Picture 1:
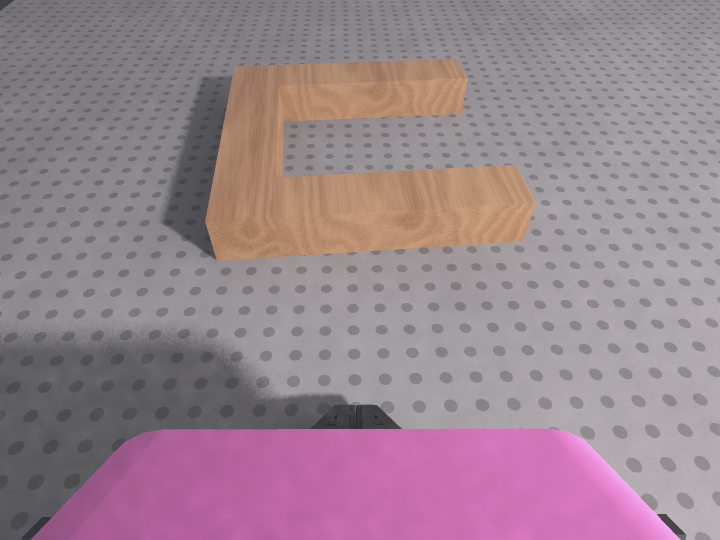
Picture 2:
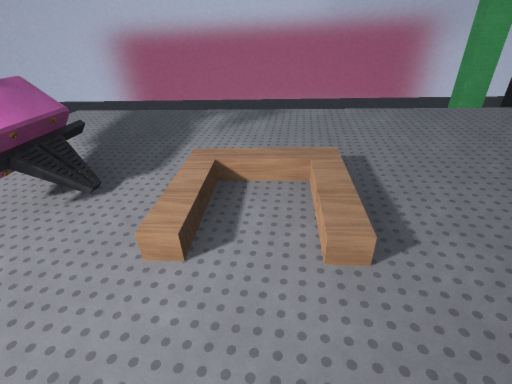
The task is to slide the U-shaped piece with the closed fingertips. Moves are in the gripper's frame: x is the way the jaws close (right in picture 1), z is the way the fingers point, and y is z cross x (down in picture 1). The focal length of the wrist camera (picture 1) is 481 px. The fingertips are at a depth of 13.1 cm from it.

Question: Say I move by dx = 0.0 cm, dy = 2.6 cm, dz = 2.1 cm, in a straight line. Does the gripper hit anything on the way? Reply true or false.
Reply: true

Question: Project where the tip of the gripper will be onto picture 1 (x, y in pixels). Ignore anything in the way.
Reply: (355, 464)
